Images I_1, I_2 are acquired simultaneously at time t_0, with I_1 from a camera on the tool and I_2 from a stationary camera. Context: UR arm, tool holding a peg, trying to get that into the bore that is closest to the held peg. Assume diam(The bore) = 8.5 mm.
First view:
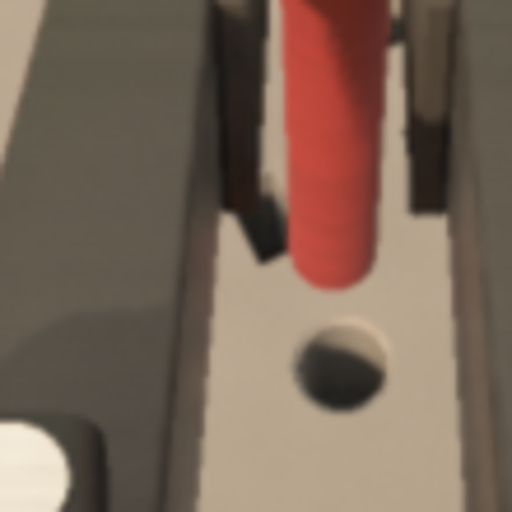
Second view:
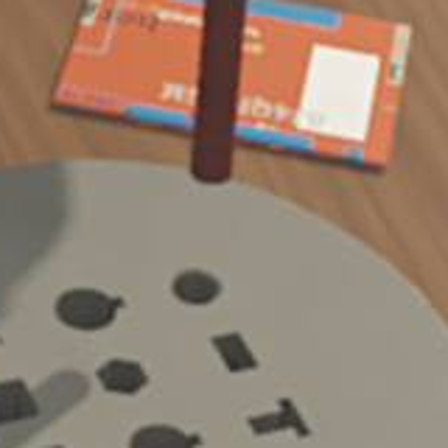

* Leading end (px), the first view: [333, 248]
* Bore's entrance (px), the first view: [342, 364]
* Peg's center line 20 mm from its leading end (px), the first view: [334, 136]
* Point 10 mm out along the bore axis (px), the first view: [338, 317]
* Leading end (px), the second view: [210, 172]
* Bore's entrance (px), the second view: [195, 286]
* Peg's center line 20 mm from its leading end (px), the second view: [219, 76]
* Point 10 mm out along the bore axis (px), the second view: [201, 244]
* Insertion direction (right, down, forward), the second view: [-0.11, 0.82, 0.56]
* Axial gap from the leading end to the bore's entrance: 25 mm
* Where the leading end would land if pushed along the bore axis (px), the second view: [194, 282]
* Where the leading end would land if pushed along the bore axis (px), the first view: [344, 375]

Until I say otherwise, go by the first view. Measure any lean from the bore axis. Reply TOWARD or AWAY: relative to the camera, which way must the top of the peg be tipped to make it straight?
AWAY

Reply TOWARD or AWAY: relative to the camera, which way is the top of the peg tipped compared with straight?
TOWARD

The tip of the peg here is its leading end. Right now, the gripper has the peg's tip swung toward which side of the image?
Left

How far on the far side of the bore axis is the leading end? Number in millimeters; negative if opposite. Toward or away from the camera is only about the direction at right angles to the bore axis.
-1

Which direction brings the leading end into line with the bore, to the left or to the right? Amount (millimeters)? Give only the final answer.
0 mm

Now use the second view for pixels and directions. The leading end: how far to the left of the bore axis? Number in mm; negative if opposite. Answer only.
0
